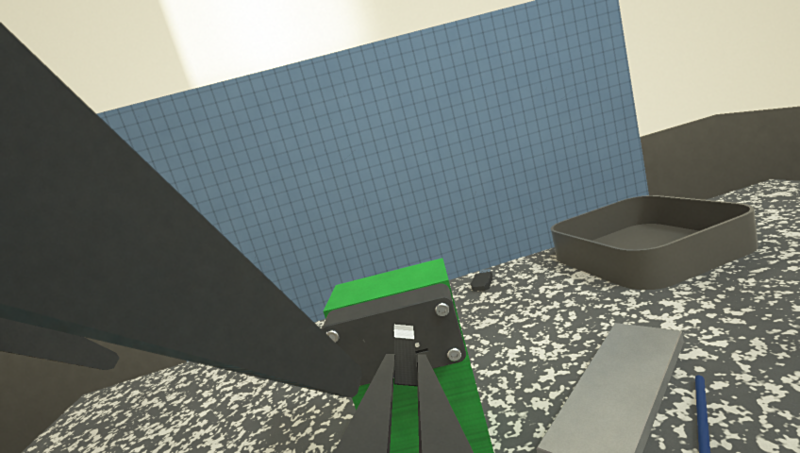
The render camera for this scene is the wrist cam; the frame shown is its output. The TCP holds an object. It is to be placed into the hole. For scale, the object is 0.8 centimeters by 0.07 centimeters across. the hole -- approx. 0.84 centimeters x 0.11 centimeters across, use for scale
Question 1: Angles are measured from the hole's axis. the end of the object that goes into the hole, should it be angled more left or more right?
right
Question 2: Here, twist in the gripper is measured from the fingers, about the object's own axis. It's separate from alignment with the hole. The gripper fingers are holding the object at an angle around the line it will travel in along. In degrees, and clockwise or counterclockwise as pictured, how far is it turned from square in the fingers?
5.8 degrees, clockwise
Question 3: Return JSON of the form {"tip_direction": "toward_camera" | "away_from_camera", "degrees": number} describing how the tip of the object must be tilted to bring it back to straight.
{"tip_direction": "away_from_camera", "degrees": 3.2}
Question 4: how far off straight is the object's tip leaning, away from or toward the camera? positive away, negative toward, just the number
-3.2°
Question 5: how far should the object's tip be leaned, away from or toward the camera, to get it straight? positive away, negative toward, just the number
+3.2°
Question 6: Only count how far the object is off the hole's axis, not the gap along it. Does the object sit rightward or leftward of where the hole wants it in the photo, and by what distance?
Leftward, 6.8 mm
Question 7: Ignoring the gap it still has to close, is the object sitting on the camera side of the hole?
Yes
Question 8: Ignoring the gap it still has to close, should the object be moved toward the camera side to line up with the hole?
No
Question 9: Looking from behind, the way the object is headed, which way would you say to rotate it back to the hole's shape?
Counterclockwise.
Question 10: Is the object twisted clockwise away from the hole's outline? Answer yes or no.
Yes
